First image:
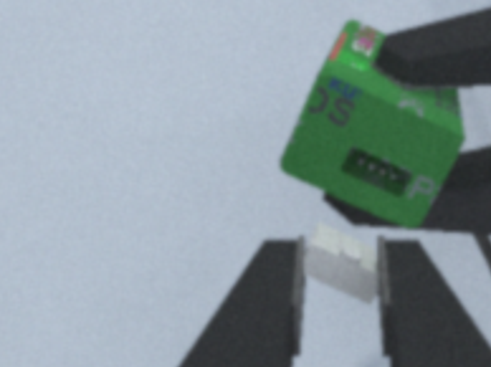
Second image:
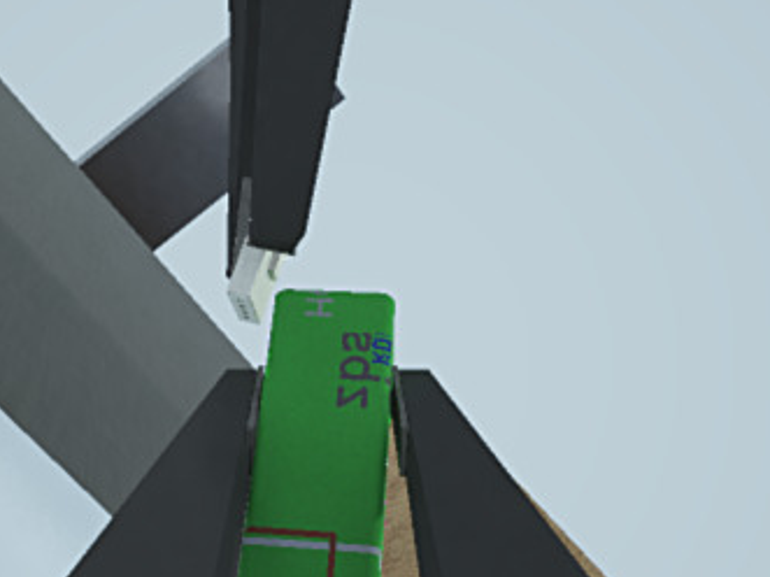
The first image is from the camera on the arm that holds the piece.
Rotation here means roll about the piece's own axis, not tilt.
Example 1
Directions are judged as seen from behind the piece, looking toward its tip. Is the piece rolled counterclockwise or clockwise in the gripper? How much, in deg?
Clockwise, 26°
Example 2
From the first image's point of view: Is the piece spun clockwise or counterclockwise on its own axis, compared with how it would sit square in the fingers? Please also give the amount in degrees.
Clockwise, 26°
